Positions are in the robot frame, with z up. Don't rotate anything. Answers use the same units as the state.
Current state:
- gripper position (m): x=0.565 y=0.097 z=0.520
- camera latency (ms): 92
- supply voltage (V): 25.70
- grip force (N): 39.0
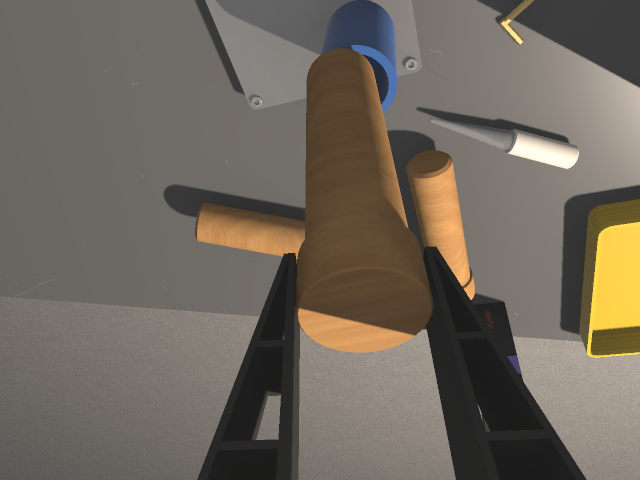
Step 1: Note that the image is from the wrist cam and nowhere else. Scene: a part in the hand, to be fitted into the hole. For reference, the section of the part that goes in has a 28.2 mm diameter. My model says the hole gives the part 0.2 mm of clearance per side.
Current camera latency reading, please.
92 ms
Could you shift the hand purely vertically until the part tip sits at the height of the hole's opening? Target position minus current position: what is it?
x=0.000 y=0.000 z=-0.007
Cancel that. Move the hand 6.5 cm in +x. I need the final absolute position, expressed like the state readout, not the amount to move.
x=0.630 y=0.097 z=0.520
